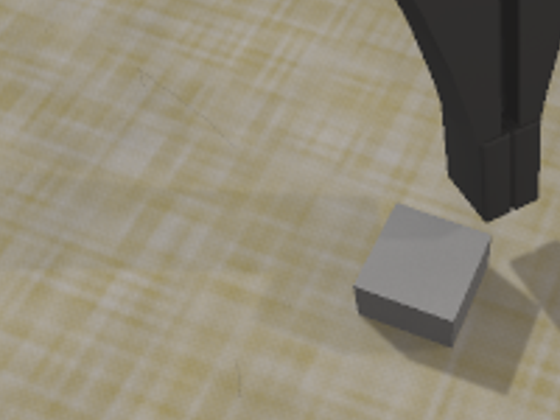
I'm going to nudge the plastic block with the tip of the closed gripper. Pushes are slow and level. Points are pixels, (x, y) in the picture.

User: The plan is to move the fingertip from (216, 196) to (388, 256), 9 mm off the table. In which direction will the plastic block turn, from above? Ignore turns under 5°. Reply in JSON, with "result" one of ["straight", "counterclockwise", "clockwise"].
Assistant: {"result": "straight"}
